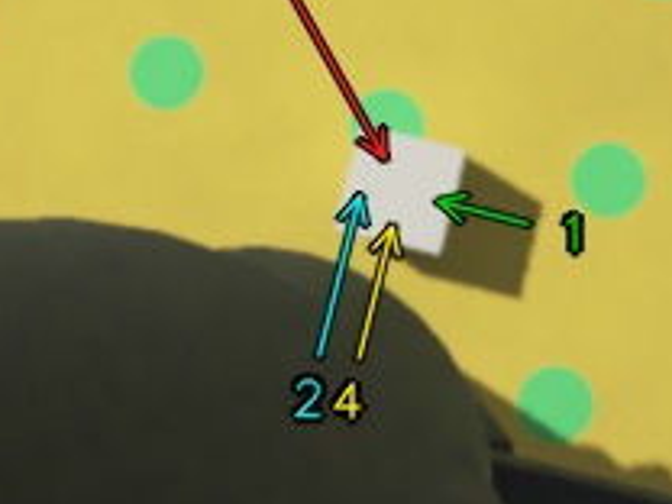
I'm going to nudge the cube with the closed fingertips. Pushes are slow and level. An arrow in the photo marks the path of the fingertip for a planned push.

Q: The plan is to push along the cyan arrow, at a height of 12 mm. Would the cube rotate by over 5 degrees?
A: Yes.

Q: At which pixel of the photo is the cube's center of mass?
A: (404, 190)

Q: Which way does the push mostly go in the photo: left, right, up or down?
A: up
